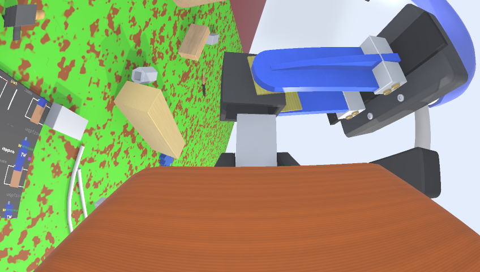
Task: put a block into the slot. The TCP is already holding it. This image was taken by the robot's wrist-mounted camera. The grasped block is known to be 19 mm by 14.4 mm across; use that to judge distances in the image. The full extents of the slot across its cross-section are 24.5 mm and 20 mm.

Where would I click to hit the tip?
(255, 119)

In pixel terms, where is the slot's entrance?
(250, 113)

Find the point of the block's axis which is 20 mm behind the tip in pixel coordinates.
(255, 157)

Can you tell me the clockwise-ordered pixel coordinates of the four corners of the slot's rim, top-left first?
(228, 104), (278, 107), (268, 121), (225, 119)

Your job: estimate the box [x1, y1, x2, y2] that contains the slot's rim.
[225, 104, 278, 121]

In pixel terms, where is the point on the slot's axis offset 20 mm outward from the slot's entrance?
(251, 152)

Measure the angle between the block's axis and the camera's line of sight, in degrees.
69.0°

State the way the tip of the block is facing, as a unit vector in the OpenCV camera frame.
[0.02, -0.96, 0.28]

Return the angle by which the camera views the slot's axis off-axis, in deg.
67.8°

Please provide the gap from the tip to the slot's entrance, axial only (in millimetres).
2 mm

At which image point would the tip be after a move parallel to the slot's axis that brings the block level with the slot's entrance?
(255, 115)

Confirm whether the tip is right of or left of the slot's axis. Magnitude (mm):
Right, 3 mm

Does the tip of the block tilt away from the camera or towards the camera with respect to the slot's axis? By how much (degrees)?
Away, 0.2°

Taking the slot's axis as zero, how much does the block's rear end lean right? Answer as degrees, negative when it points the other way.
-1.7

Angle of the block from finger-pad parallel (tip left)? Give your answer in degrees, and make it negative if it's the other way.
-1.7

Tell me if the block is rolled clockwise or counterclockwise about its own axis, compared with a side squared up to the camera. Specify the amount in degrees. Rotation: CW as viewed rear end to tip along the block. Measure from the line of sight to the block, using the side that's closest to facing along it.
Clockwise, 3.6°

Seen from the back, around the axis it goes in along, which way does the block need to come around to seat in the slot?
Clockwise
